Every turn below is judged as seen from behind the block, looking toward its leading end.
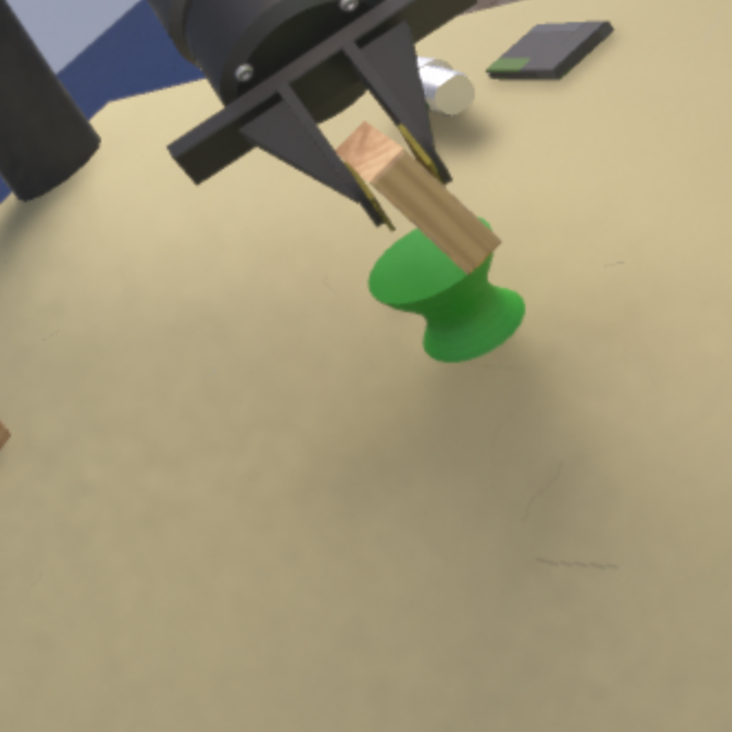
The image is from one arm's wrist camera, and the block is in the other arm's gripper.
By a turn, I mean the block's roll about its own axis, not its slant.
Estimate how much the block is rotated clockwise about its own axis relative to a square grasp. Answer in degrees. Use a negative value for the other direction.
+12
